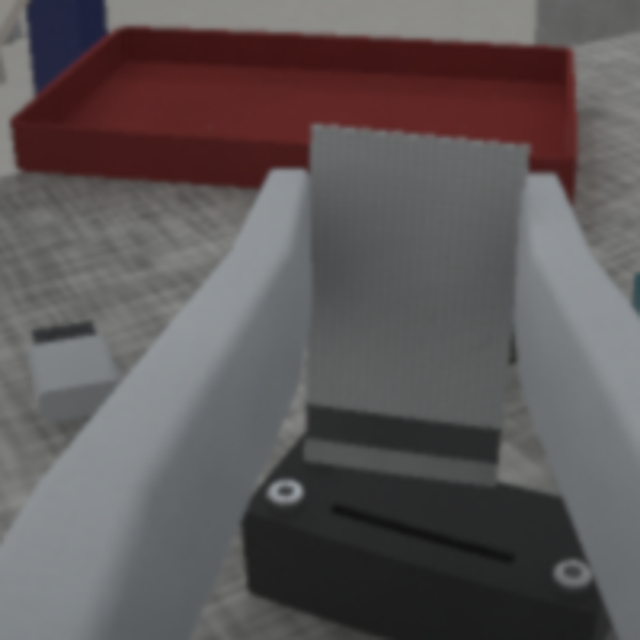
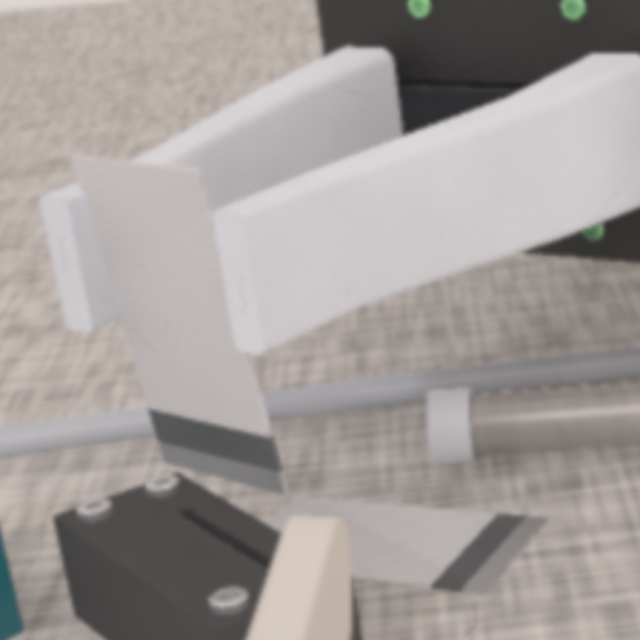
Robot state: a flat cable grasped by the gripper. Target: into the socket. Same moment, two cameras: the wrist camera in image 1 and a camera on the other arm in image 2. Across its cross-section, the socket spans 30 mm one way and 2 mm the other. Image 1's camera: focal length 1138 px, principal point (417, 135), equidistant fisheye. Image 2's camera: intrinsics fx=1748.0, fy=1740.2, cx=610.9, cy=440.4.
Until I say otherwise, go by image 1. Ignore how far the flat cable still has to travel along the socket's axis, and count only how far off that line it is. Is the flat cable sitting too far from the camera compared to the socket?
Yes

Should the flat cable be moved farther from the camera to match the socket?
No

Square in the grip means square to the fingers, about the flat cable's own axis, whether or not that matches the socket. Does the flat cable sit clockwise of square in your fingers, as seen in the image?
Yes

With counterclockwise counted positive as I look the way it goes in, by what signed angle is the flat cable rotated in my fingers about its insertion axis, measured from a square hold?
-9°

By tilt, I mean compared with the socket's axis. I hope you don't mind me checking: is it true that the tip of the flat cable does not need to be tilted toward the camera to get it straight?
Yes

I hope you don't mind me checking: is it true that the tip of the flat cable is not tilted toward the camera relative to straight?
No

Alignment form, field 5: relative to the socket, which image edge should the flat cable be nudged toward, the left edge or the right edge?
Right edge

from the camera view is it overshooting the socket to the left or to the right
to the left

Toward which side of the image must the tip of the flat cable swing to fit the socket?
Right

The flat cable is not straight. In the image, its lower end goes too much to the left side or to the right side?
left

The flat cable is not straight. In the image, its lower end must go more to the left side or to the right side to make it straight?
right

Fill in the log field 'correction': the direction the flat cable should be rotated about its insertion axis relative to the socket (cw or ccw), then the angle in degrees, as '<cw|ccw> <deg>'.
cw 13

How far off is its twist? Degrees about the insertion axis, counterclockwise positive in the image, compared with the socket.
+13

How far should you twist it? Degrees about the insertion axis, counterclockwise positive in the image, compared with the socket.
-13
